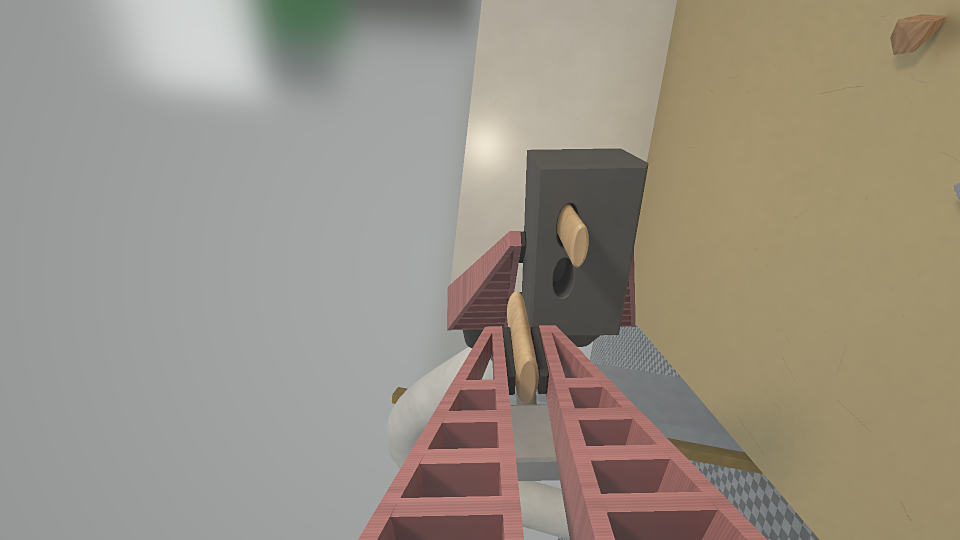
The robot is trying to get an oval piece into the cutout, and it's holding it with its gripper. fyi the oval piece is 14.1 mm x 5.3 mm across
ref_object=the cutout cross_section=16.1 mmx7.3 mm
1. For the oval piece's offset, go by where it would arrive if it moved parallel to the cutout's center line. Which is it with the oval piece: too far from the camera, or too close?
Too close to the camera, 8.8 mm.

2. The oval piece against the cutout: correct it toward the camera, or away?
away

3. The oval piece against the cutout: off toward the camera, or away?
toward the camera

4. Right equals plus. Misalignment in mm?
-17.4 mm
